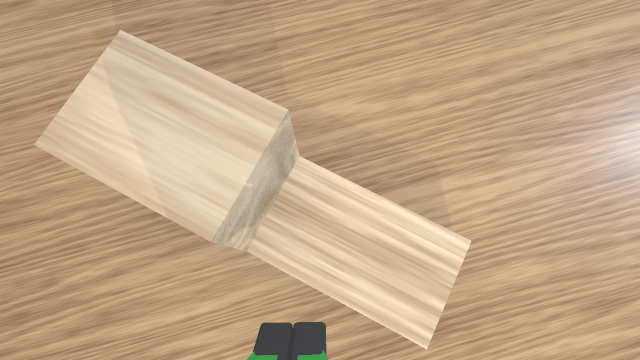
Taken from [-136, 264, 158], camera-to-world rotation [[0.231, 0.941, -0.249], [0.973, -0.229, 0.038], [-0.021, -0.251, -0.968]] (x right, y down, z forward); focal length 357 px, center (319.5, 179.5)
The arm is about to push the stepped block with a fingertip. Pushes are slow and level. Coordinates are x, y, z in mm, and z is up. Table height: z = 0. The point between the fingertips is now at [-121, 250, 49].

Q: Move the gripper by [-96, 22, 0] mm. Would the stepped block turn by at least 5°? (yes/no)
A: yes

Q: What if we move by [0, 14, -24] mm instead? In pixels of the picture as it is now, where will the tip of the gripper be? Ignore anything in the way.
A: [338, 315]

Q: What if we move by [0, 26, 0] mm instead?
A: [382, 314]

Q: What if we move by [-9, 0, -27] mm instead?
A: [295, 298]

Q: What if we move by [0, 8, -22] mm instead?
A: [321, 320]

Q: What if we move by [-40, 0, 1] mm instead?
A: [266, 203]
